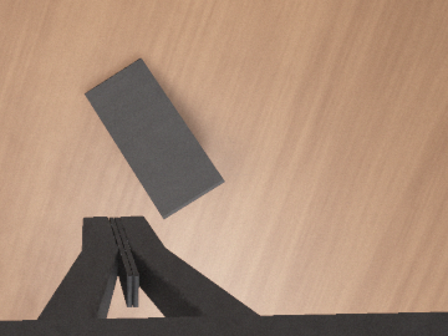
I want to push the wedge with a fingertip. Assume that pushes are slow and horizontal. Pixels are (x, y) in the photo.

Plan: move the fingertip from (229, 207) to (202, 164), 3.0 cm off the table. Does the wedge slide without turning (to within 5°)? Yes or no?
No
